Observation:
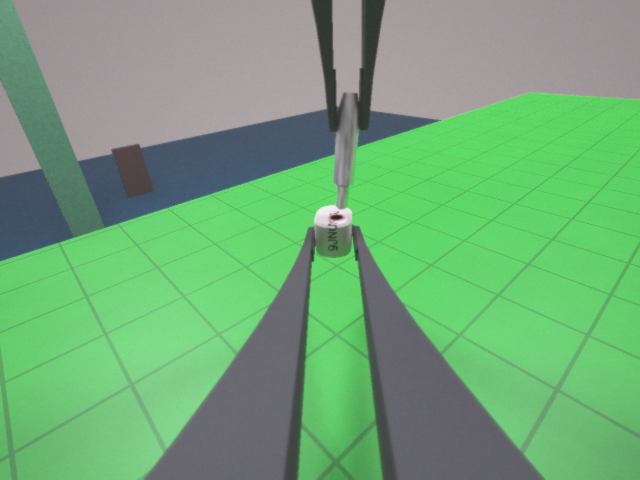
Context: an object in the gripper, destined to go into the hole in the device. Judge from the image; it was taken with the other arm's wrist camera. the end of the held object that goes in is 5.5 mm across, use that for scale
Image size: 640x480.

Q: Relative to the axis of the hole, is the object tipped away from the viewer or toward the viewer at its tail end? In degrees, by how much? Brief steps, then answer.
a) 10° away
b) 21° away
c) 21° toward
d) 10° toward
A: Leading end at x=341, y=208
30 mm back along its center line: x=346, y=138
If it were straight, that would be at x=340, y=140
The difference has a component of 3.0 px away from the viewer
At about 0.57 px/mm, that's 3.0 / 0.57 = 5.3 mm
Its tail end leans asin(5.3 / 30) = 10° that way, so its leading end points toward the viewer
Answer: a
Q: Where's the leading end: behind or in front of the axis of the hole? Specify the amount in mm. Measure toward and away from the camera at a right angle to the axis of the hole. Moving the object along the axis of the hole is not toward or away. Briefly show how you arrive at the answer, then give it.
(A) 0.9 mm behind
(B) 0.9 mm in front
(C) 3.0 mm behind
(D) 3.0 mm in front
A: Leading end at x=341, y=208, hole at x=336, y=217
Gap along the axis ≈ 3.0 mm
Pushed straight in, it lands at x=341, y=214
Its miss has a component of 2.9 px away from the viewer
Scale that way ≈ 0.96 px/mm
Offset = 2.9 / 0.96 = 3.0 mm
Answer: C
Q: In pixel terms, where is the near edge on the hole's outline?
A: x=336, y=220
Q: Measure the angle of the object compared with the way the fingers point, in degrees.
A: 9
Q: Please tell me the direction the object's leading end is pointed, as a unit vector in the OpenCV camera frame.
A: [-0.05, 0.94, 0.33]
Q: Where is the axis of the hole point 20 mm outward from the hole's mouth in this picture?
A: x=335, y=173
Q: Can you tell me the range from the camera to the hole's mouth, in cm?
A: 15.3 cm
